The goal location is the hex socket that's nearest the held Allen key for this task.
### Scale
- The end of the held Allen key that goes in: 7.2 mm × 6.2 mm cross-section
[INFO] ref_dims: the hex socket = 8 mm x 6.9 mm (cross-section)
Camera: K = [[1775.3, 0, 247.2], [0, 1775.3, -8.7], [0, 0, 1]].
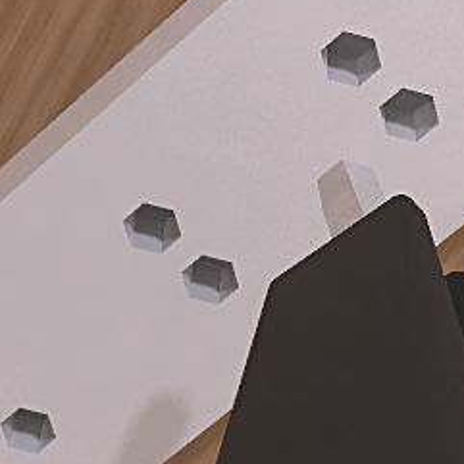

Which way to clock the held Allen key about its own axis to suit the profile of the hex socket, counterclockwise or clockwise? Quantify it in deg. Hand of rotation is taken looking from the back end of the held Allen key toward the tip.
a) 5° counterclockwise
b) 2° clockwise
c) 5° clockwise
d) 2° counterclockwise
a

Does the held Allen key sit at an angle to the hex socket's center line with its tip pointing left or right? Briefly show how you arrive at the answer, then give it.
Tip at (347, 187)
10 mm back along its center line: (360, 224)
If it were straight, that would be at (348, 234)
The difference has a component of 12.2 px right
At about 9.59 px/mm, that's 12.2 / 9.59 = 1.3 mm
Its back end leans asin(1.3 / 10) = 7° that way, so its tip points left
So: Left

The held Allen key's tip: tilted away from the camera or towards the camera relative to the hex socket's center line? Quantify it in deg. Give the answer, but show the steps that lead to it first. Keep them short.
Tip at (347, 187)
10 mm back along its center line: (360, 224)
If it were straight, that would be at (348, 234)
The difference has a component of 9.7 px towards the camera
At about 8.32 px/mm, that's 9.7 / 8.32 = 1.2 mm
Its back end leans asin(1.2 / 10) = 7° that way, so its tip points away from the camera
So: 7° away

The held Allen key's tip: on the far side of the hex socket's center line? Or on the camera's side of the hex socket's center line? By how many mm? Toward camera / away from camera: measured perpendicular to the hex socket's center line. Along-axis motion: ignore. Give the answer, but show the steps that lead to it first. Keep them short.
Tip at (347, 187), hex socket at (350, 59)
Gap along the axis ≈ 30.9 mm
Pushed straight in, it lands at (342, 66)
Its miss has a component of 7.3 px away from the camera
Scale that way ≈ 7.21 px/mm
Offset = 7.3 / 7.21 = 1.0 mm
So: 1.0 mm to the far side
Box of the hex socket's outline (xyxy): [321, 31, 380, 86]
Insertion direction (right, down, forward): [0.03, -0.39, 0.92]
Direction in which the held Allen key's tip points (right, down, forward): [-0.09, -0.27, 0.96]
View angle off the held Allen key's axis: 24°
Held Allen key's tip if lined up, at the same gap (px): (357, 179)
